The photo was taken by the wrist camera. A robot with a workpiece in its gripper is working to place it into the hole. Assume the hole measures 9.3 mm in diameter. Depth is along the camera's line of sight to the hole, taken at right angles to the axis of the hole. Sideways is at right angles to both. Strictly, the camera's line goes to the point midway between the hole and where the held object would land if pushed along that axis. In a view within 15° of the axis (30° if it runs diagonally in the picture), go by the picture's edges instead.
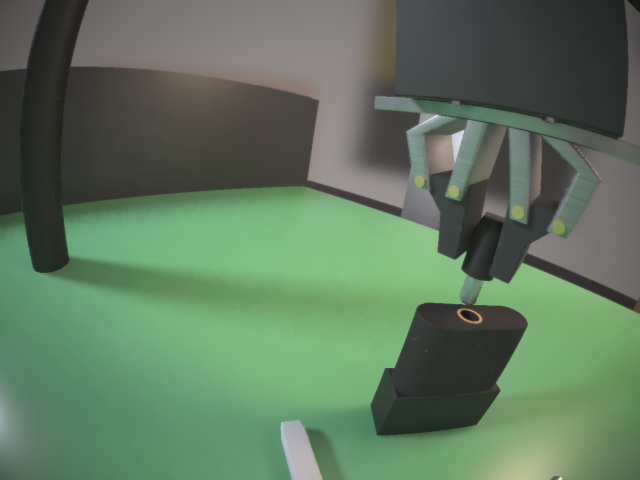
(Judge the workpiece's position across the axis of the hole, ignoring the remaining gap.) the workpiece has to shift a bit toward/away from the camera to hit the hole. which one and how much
toward, 8 mm
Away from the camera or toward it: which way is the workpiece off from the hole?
away
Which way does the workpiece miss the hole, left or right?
left
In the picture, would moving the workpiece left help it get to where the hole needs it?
No
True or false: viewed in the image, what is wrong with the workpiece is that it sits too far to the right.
False
